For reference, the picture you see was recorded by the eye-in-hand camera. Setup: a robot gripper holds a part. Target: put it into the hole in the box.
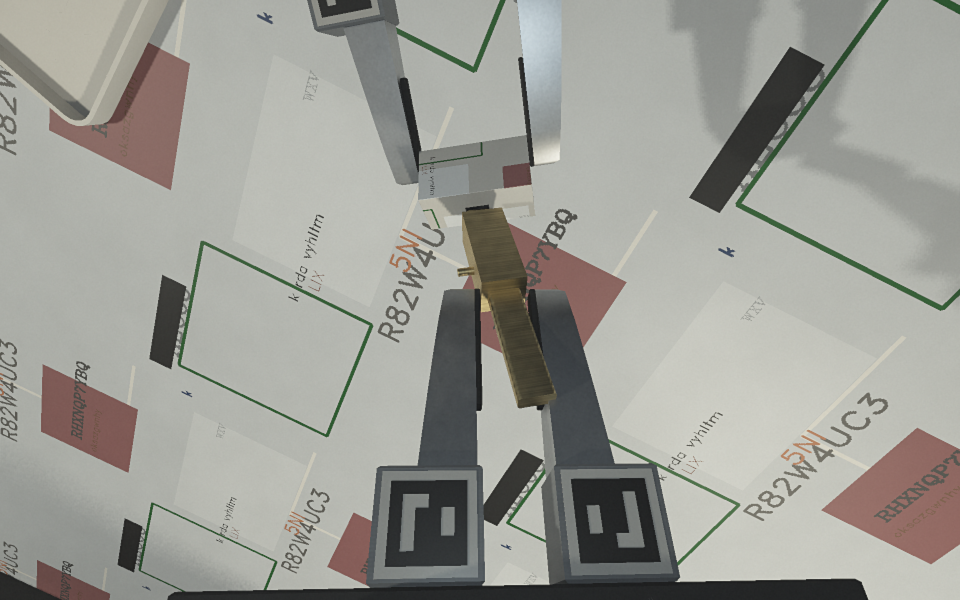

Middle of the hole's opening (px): (477, 210)
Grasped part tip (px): (477, 212)
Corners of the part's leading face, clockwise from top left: (468, 210), (487, 207), (487, 214), (468, 216)
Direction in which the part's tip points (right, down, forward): [-0.19, -0.72, 0.67]
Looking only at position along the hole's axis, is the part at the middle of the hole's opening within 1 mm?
Yes
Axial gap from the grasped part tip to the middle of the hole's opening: 0.8 mm
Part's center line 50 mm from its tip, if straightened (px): (486, 405)
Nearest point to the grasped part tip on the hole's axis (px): (477, 212)
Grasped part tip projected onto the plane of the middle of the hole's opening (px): (477, 209)
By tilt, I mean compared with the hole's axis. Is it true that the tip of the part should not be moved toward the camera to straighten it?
No
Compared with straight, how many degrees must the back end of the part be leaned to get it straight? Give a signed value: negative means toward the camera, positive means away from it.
+15.6°
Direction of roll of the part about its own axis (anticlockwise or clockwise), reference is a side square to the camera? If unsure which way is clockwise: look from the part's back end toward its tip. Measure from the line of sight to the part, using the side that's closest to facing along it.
Clockwise
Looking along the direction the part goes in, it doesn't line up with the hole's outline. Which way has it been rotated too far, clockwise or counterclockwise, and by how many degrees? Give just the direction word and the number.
clockwise 11.9
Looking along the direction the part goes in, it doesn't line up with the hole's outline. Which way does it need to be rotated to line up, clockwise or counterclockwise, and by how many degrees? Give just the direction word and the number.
counterclockwise 11.9
